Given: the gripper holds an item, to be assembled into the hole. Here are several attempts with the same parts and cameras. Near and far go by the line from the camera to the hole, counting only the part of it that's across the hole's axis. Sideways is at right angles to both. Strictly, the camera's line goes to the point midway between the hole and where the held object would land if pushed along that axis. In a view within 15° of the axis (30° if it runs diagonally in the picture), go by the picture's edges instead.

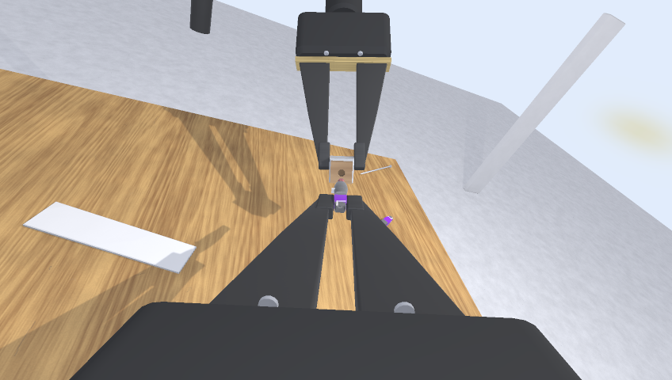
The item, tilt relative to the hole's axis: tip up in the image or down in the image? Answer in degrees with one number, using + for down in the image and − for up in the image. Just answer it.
0
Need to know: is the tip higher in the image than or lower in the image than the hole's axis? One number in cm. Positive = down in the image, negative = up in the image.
0.0
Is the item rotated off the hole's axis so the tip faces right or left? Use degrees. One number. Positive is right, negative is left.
0
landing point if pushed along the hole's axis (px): [341, 173]
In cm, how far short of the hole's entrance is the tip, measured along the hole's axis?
Can't tell exactly when looking along the axis: probably 1.7 to 4.4 cm. A side view would help.

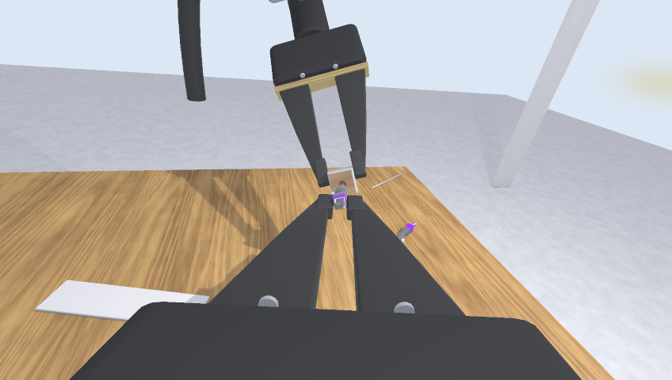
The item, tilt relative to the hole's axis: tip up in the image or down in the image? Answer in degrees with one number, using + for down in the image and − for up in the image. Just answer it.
0
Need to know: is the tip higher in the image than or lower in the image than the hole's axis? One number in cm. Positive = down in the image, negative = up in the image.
0.0
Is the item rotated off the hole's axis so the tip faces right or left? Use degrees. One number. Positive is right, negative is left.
0
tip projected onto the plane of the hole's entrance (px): [342, 184]
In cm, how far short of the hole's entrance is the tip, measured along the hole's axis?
Can't tell exactly when looking along the axis: probably 0 to 2.4 cm. A side view would help.

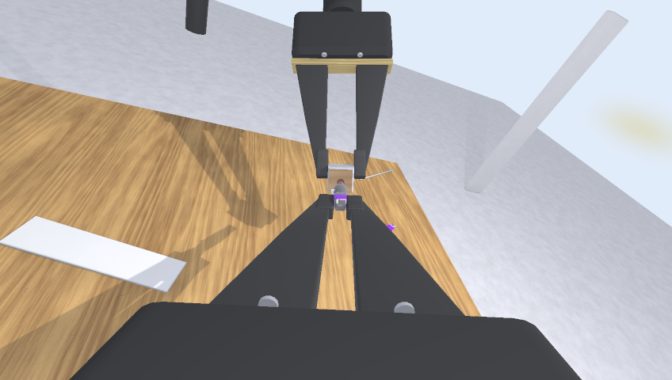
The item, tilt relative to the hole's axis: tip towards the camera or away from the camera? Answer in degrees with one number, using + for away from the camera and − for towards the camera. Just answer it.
4
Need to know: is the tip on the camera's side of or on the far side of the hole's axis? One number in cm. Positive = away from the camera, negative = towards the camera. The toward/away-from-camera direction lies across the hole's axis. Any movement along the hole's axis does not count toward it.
-0.1
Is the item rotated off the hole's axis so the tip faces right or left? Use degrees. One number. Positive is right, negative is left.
0
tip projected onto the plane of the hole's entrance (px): [340, 180]
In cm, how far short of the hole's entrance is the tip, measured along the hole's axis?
Can't tell exactly from this far: probably 0.1 to 2.6 cm. A closer look would help.

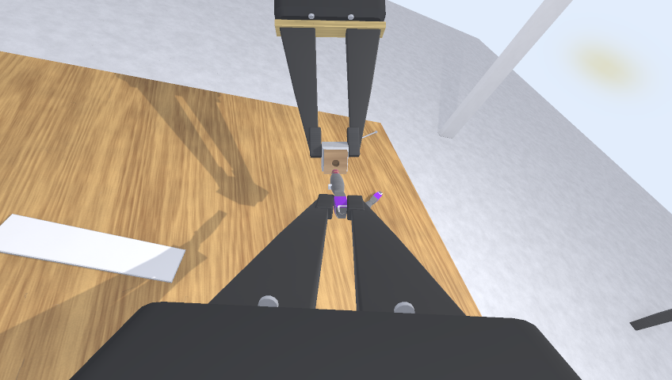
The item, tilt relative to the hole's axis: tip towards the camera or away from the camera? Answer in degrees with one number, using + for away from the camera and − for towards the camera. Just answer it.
0
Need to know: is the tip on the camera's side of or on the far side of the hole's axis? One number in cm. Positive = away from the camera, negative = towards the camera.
0.0
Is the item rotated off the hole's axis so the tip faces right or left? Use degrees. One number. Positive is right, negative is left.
0
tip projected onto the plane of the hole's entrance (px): [333, 163]
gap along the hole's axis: 1.7 cm

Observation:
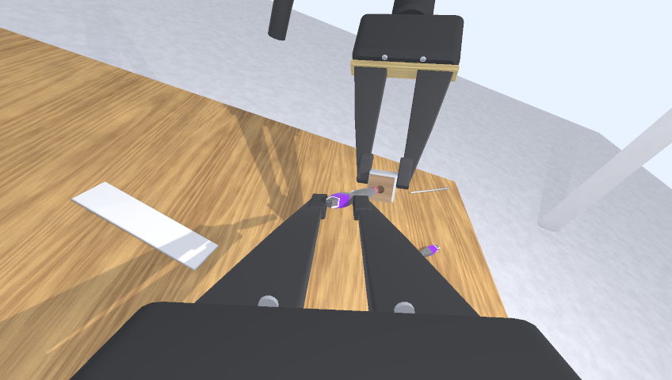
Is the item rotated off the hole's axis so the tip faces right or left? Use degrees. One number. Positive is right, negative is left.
20
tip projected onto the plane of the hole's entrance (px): [376, 189]
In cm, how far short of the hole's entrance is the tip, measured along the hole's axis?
Can't tell exactly when looking along the axis: probably 0 to 1.7 cm. A side view would help.

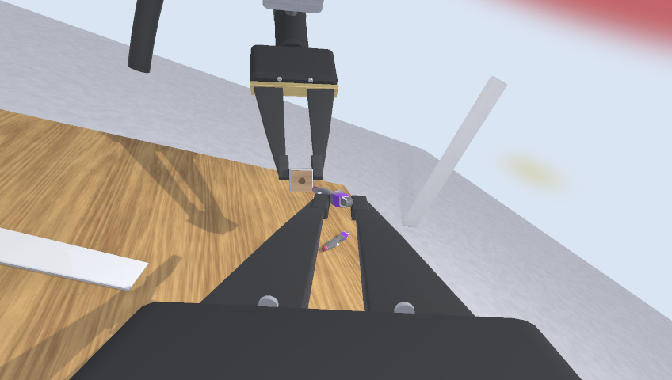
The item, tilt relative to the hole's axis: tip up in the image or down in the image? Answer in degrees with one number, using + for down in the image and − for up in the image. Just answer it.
-1
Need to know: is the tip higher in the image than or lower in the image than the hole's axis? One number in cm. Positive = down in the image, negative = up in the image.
0.2
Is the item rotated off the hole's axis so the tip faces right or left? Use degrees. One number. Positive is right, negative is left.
-13
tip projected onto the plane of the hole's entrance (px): [310, 183]
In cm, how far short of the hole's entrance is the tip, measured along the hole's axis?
Can't tell exactly when looking along the axis: probably 3.1 to 5.9 cm. A side view would help.

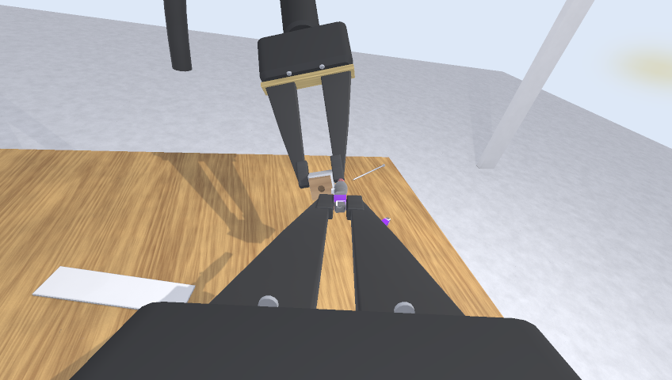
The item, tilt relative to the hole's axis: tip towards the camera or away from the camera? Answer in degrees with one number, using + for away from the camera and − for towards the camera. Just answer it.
0
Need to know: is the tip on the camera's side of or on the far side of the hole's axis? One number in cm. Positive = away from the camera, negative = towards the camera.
-1.6
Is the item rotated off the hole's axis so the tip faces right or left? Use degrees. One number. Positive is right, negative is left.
0
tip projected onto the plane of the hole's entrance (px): [341, 174]
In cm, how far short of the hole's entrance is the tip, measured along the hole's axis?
Can't tell exactly from this far: probably 1.4 to 4 cm. A closer look would help.
